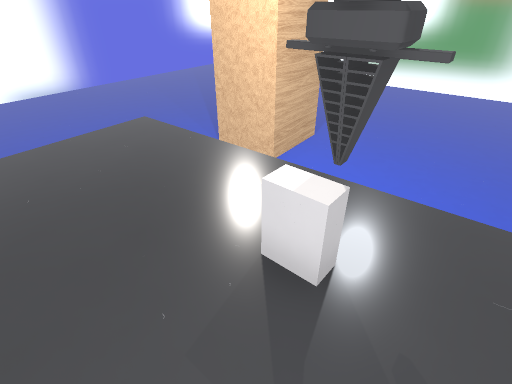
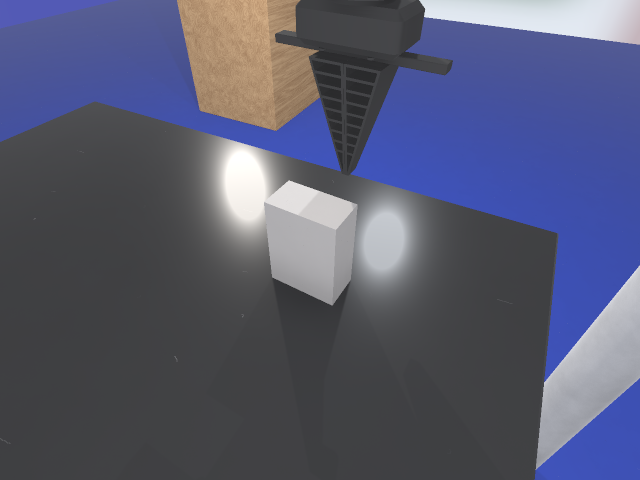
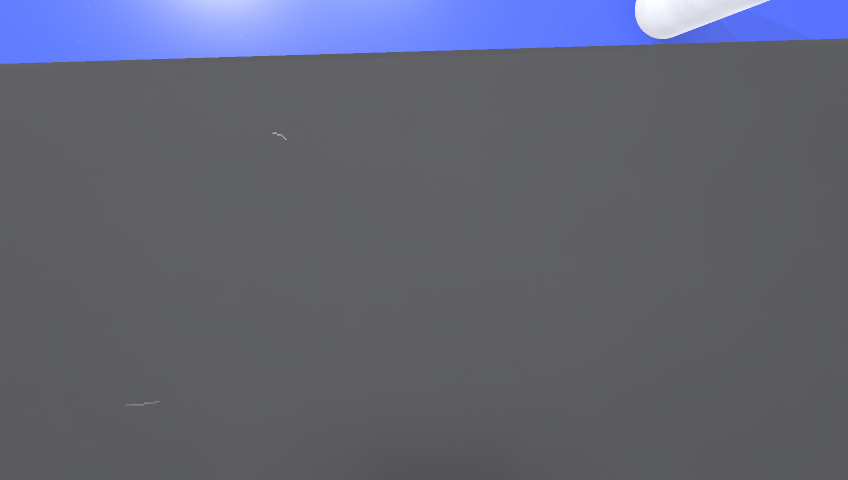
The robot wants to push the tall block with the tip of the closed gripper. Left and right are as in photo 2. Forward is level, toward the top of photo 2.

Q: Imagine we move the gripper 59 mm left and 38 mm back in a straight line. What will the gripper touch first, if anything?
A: The tall block
